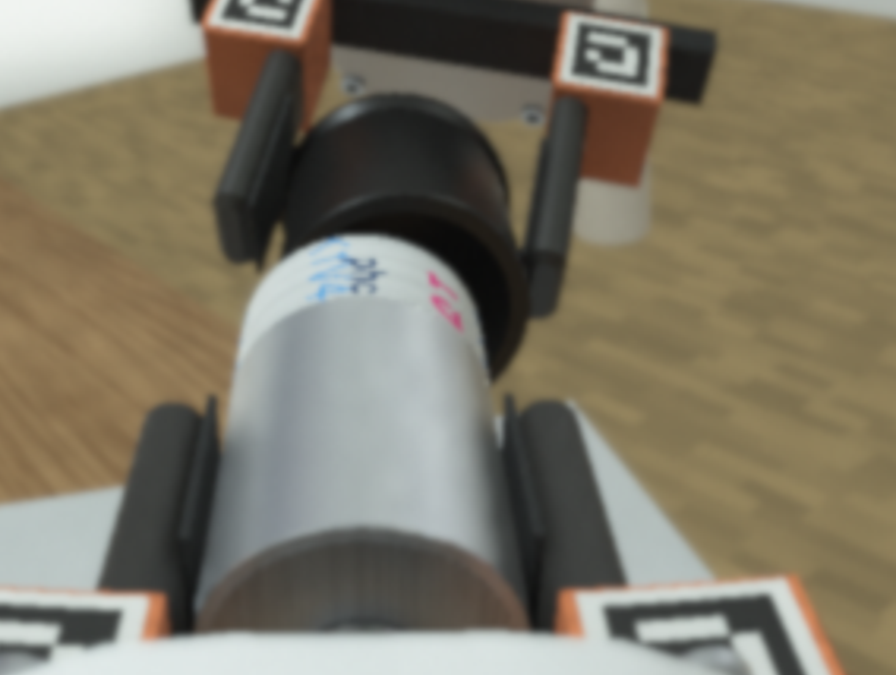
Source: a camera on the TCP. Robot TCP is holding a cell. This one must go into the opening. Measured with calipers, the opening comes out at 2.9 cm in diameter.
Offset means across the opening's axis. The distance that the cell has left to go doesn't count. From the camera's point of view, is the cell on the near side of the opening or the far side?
The near side.

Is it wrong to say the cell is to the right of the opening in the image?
Yes

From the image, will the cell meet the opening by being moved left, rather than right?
No
